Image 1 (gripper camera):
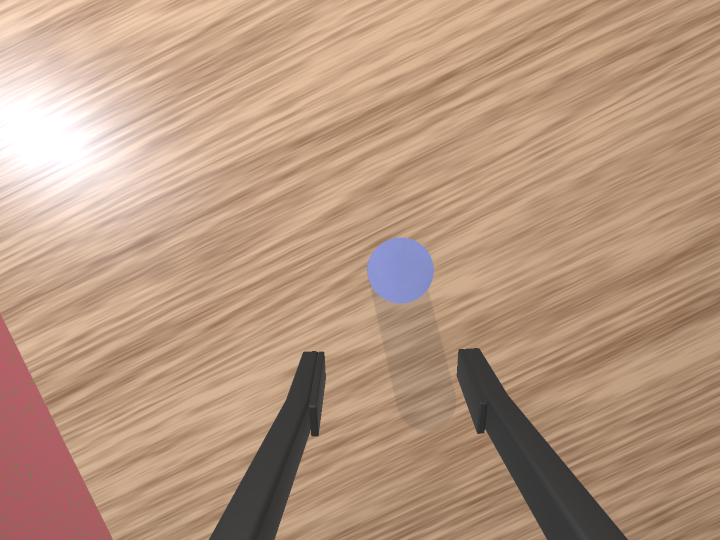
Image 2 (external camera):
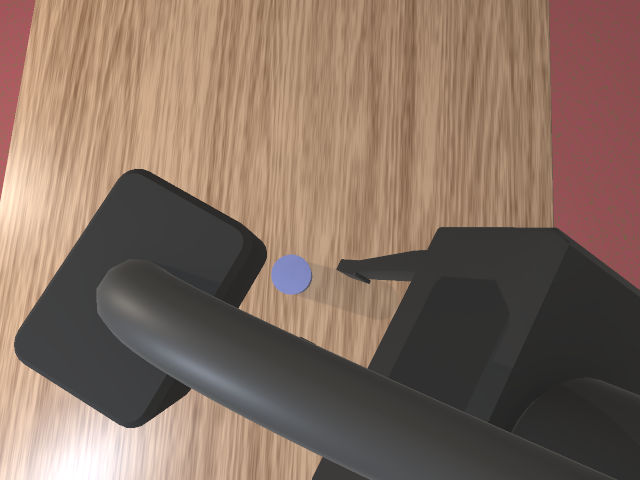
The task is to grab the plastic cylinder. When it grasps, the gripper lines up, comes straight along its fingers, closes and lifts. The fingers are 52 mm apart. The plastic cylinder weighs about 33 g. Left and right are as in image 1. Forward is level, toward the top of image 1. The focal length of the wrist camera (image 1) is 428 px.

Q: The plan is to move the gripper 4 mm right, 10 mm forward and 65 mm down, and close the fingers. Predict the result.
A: The fingers miss it, and close on air.

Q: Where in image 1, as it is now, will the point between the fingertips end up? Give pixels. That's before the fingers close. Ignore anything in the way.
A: (390, 316)

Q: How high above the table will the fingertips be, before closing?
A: 21 mm

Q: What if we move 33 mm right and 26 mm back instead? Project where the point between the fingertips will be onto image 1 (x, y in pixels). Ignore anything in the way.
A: (473, 430)

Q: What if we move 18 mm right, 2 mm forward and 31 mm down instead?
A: (425, 343)

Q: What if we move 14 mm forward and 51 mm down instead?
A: (385, 312)

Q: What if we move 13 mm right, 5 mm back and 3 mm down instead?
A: (422, 375)

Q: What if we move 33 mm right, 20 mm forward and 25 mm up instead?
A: (496, 321)

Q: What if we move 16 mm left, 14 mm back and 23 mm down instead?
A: (352, 383)

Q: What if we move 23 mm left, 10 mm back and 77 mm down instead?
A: (343, 349)
